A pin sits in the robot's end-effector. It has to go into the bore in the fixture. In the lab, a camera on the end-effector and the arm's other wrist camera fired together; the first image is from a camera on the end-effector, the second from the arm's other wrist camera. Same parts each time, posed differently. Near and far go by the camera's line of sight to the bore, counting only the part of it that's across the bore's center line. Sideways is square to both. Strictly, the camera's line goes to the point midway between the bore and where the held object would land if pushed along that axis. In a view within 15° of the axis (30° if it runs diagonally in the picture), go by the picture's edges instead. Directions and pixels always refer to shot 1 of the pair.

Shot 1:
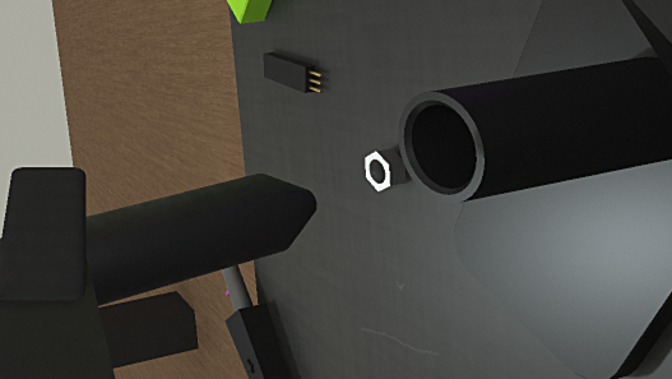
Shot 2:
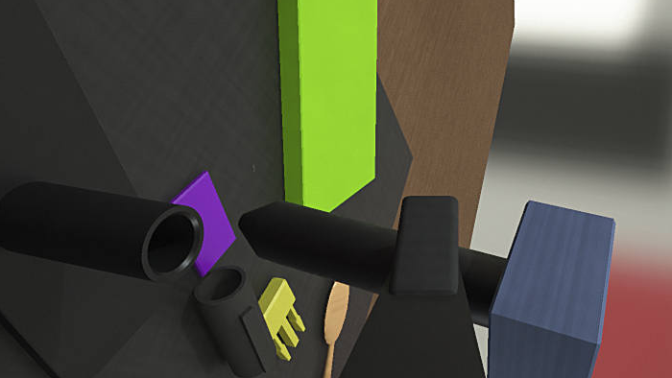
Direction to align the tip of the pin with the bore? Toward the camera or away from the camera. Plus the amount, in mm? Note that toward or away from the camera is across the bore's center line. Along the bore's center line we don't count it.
Toward, 7 mm
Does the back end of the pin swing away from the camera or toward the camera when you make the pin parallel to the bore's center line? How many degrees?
Away, 5°
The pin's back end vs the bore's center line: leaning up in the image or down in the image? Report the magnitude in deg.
Down, 4°

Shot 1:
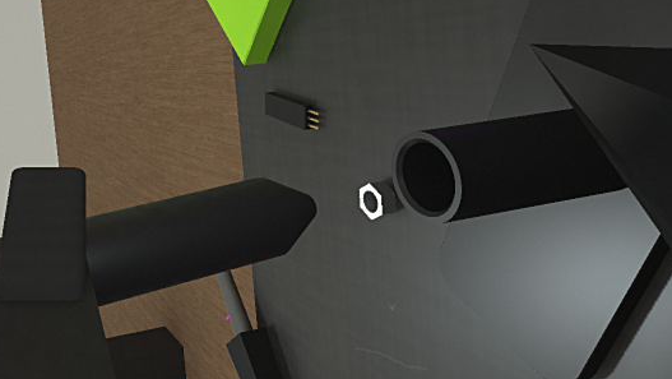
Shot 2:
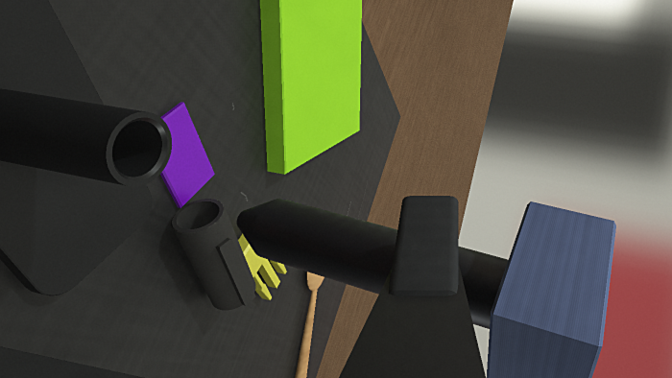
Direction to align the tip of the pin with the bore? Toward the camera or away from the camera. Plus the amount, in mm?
Away, 10 mm
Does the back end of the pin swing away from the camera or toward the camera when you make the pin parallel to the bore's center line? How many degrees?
Away, 4°
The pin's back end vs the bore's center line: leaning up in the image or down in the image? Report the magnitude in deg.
Down, 4°

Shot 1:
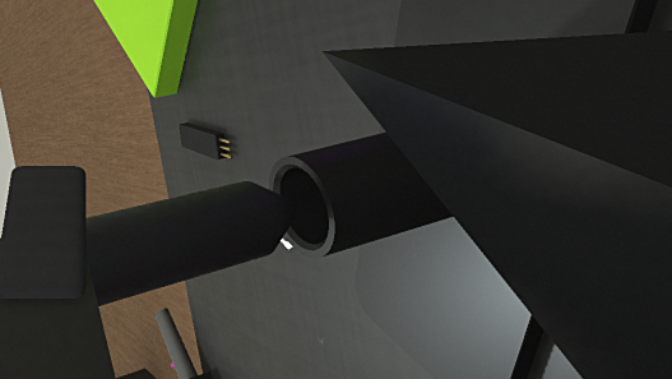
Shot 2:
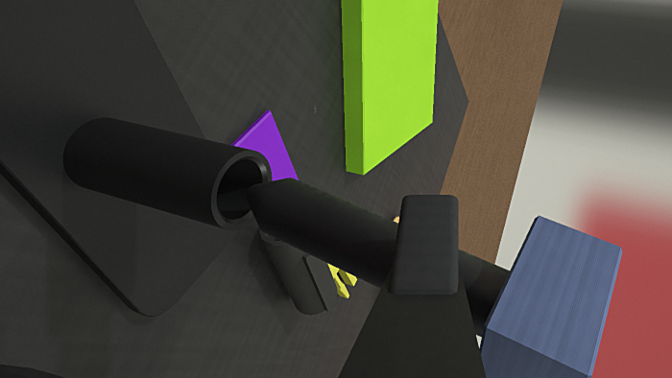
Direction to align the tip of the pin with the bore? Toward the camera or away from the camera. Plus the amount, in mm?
0 mm
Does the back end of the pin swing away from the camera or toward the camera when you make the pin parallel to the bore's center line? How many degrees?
Away, 8°
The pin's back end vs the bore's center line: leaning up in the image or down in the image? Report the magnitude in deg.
0°

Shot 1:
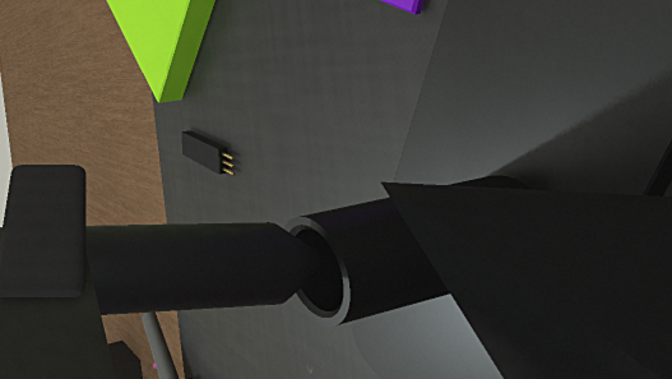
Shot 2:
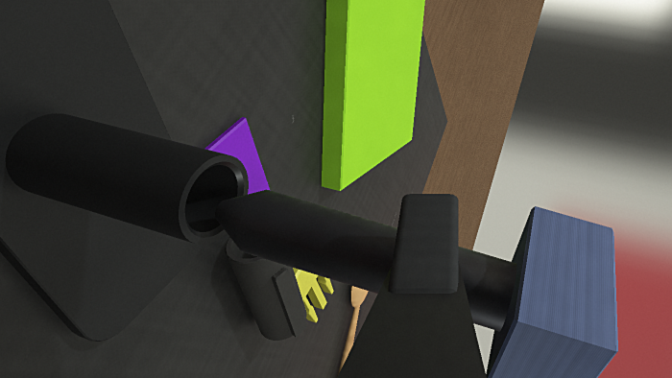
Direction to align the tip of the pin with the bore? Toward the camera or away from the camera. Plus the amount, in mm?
Away, 2 mm
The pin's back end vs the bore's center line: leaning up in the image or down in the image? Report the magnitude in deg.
Up, 9°
